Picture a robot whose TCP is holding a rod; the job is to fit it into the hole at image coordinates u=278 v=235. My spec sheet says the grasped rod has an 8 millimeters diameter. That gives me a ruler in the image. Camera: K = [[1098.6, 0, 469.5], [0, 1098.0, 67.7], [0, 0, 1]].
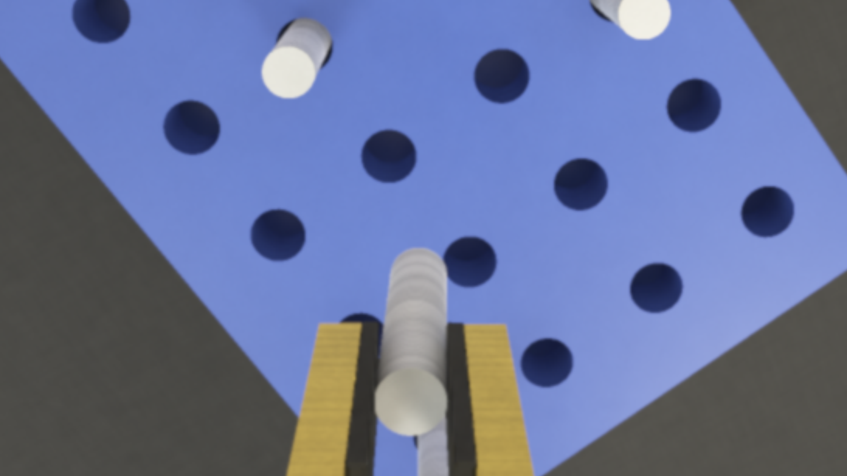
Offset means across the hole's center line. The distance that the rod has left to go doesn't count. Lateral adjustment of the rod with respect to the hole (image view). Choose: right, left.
Left

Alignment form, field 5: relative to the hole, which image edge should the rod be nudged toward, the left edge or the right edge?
Left edge

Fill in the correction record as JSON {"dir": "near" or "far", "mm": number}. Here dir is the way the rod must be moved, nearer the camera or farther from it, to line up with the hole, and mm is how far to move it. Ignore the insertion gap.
{"dir": "far", "mm": 13.4}

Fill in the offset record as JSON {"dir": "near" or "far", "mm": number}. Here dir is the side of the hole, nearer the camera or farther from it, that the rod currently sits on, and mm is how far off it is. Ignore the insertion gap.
{"dir": "near", "mm": 13.4}

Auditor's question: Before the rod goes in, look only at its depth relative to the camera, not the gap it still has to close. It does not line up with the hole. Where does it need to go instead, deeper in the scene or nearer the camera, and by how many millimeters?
Deeper in the scene, 13.4 mm
